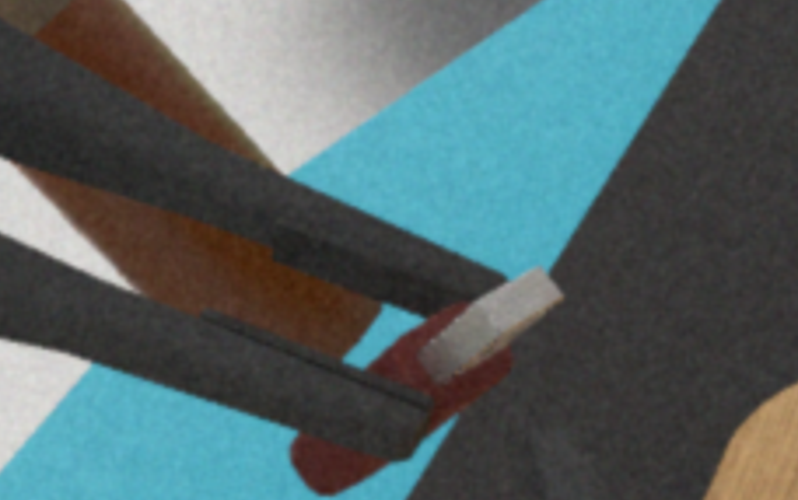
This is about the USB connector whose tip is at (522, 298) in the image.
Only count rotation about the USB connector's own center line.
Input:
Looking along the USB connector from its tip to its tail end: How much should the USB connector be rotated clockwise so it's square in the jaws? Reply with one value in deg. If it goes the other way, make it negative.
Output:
-17.6
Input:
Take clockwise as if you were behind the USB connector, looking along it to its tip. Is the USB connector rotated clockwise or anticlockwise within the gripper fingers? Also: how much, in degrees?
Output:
17.6° anticlockwise
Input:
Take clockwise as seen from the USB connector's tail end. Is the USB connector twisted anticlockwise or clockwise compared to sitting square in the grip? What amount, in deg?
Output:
17.6° anticlockwise
